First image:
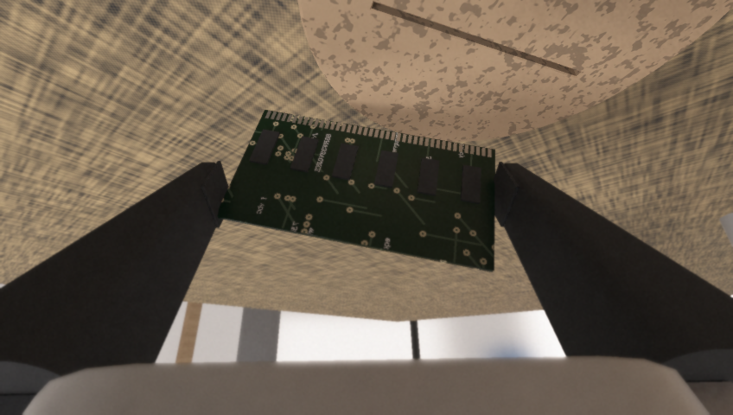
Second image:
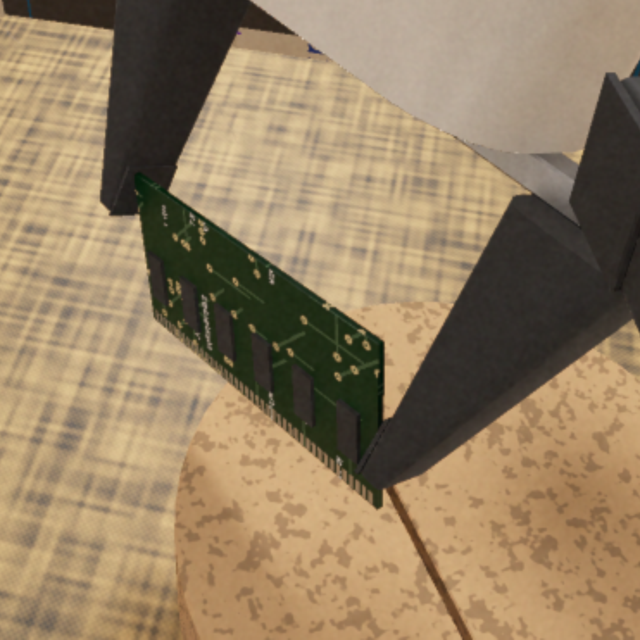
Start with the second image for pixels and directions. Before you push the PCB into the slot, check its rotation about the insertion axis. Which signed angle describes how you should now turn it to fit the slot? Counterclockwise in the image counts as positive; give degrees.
-18°

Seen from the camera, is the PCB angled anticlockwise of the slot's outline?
Yes

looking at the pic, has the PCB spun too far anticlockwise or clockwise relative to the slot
anticlockwise

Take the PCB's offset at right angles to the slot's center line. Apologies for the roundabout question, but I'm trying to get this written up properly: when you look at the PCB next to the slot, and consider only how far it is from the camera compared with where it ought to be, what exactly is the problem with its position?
It's too far from the camera

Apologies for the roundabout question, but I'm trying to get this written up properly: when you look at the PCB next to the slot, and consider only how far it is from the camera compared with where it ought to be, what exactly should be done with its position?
Move it closer to the camera

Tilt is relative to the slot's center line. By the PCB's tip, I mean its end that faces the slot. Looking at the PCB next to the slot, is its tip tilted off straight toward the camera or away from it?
Its tip is tilted off toward the camera.

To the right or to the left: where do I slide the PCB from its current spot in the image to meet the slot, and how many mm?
To the right, 40.0 mm

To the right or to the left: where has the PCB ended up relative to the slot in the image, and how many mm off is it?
To the left, 40.0 mm

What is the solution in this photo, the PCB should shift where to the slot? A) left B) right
B

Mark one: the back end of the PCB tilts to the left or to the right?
left

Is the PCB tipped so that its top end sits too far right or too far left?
left
